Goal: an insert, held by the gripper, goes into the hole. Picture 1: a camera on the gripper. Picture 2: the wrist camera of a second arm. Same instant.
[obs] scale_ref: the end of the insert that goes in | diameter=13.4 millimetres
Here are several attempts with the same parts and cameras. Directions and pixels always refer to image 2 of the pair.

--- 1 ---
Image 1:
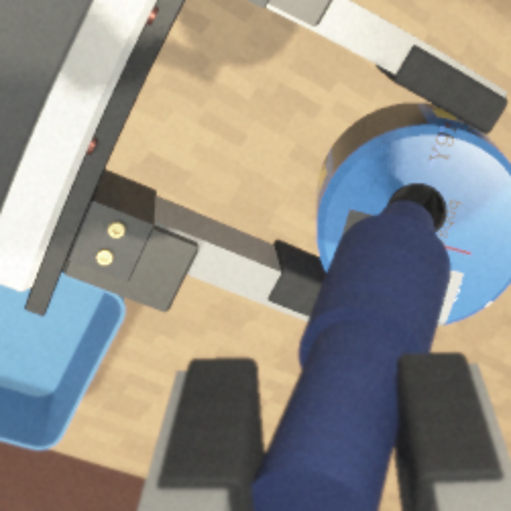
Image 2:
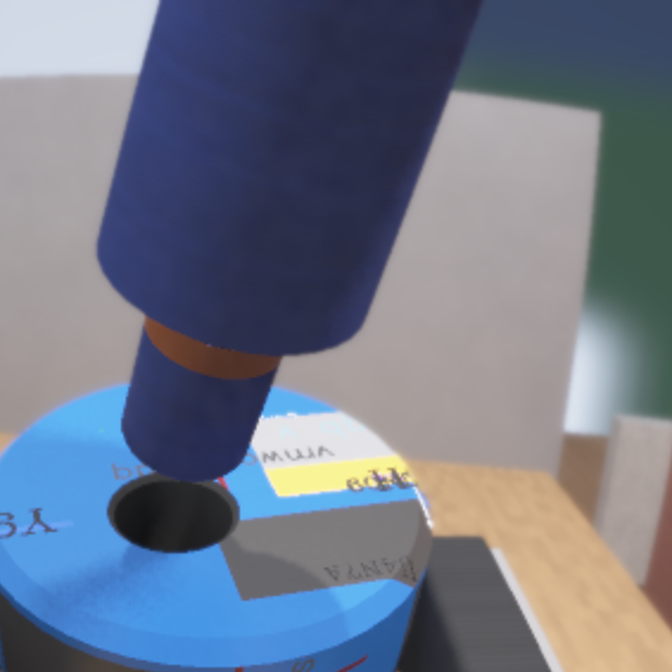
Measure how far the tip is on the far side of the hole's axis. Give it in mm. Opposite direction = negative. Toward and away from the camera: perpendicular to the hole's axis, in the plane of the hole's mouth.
-4.0

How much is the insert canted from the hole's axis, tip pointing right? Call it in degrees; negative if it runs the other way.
-11

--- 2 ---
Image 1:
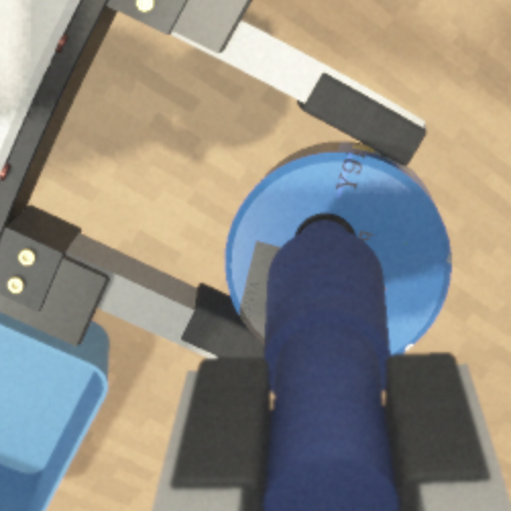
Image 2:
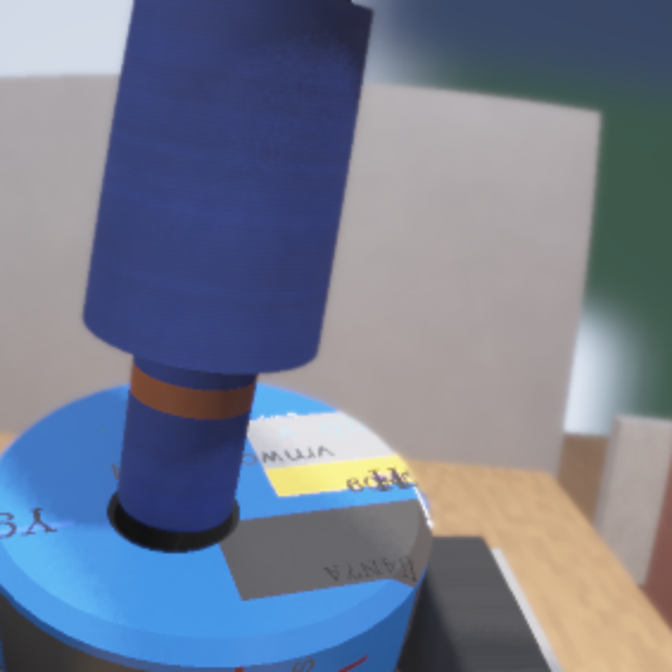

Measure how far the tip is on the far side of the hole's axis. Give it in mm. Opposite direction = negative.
-0.1

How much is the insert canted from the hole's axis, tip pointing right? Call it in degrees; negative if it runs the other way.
-6

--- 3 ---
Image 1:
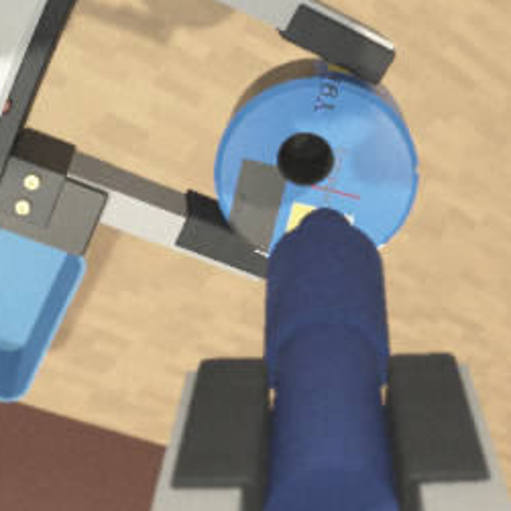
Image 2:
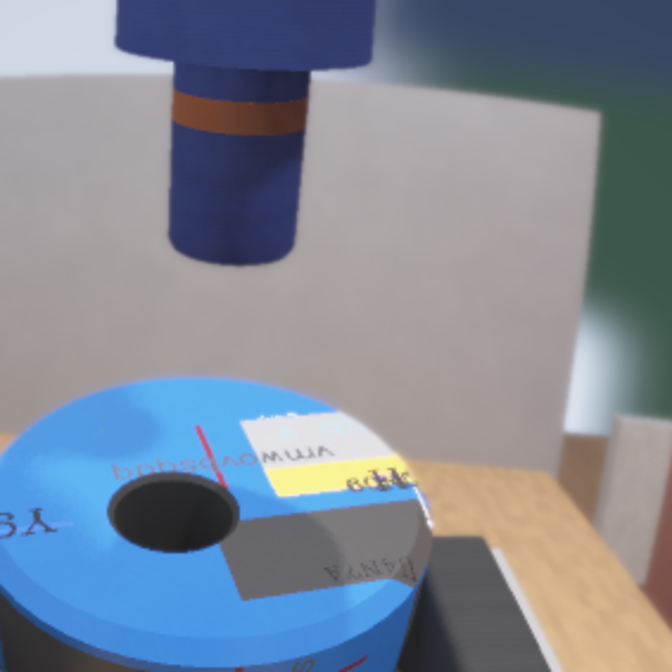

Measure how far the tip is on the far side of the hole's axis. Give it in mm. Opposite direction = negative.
+8.3

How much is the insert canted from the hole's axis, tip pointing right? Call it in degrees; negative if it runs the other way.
0

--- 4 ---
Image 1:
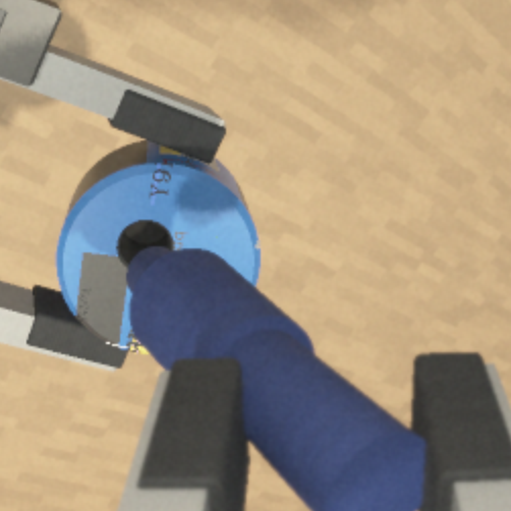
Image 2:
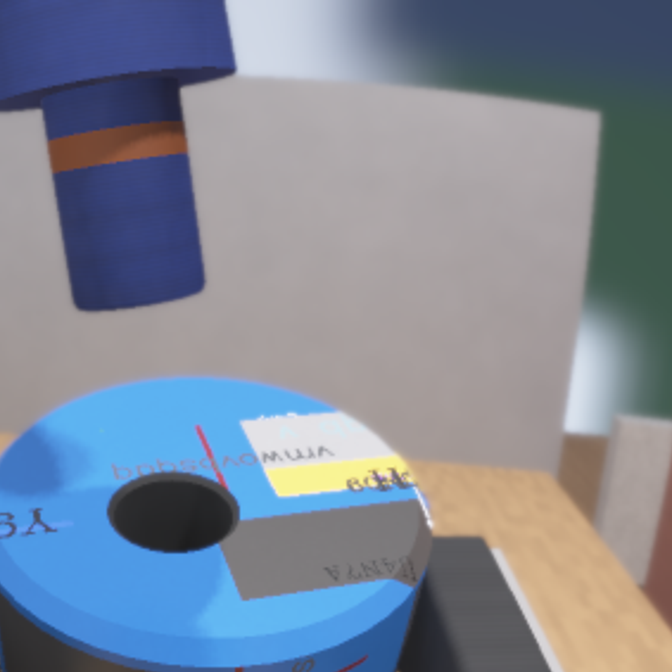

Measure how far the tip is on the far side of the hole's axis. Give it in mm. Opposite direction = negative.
+0.5

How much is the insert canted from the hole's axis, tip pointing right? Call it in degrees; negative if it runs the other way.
+9

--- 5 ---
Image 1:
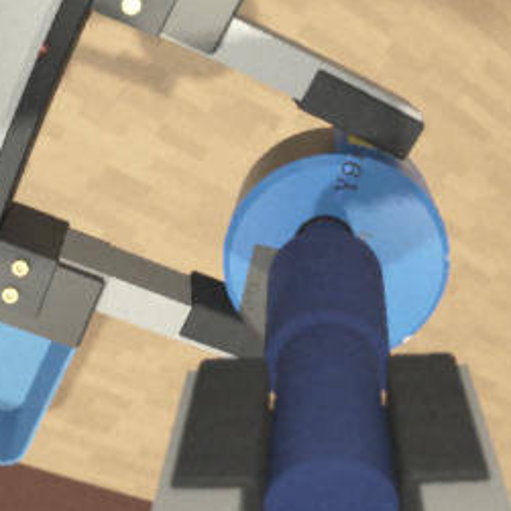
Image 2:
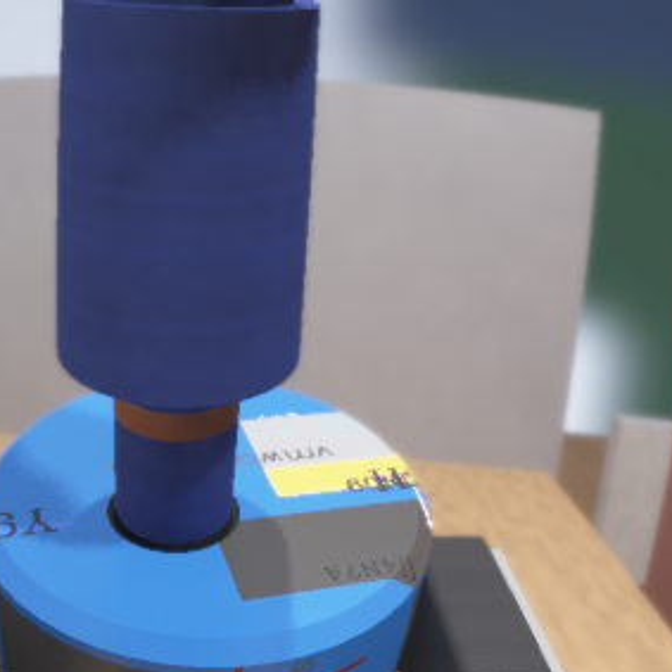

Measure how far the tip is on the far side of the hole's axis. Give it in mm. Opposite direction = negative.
0.0

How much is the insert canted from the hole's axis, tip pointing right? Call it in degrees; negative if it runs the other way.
0
